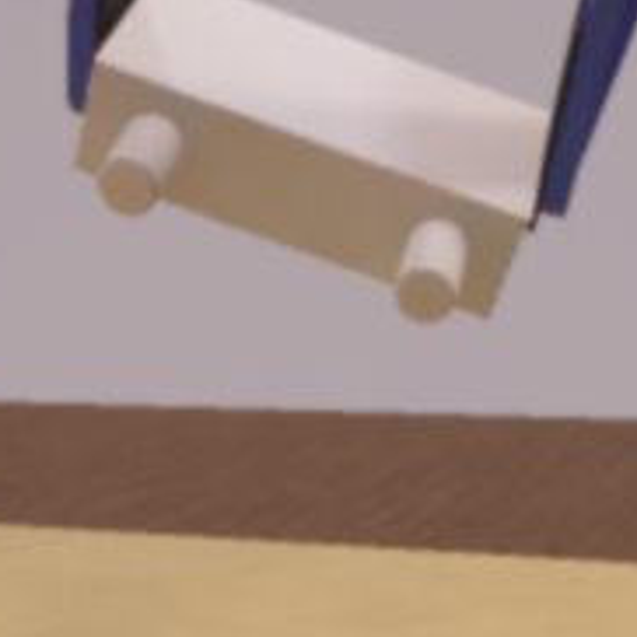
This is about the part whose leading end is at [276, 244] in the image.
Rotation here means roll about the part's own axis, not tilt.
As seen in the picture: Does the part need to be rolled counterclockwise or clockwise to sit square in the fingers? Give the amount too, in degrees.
Counterclockwise, 9°
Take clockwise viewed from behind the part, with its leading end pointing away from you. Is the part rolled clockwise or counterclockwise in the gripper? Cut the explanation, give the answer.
Counterclockwise
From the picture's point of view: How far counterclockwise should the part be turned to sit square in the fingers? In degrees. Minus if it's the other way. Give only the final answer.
9
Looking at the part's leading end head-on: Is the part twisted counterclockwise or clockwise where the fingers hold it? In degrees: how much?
Clockwise, 9°
